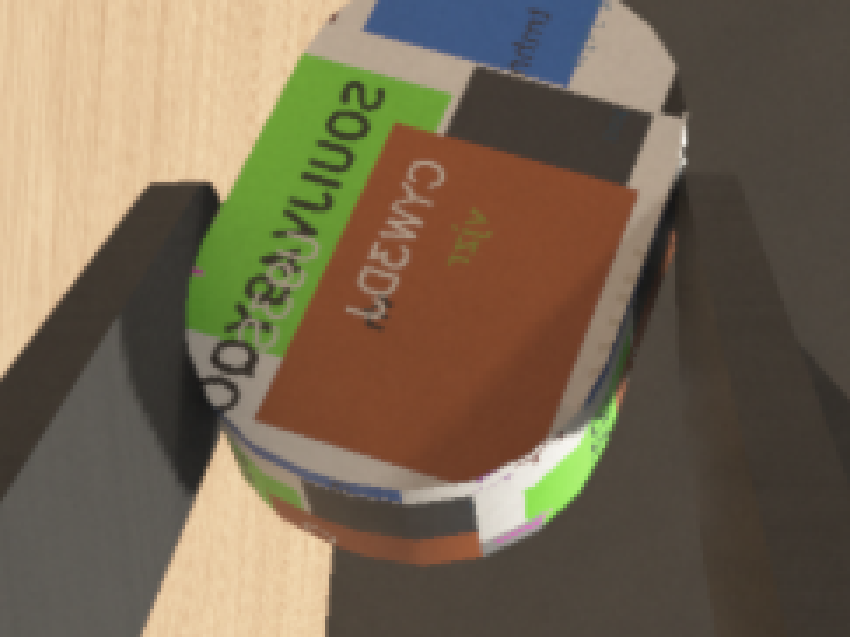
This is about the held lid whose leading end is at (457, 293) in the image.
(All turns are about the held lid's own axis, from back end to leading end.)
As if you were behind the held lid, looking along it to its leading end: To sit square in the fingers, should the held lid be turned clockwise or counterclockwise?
counterclockwise

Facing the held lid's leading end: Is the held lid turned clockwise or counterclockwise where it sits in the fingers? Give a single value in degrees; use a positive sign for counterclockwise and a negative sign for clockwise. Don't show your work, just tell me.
19.8
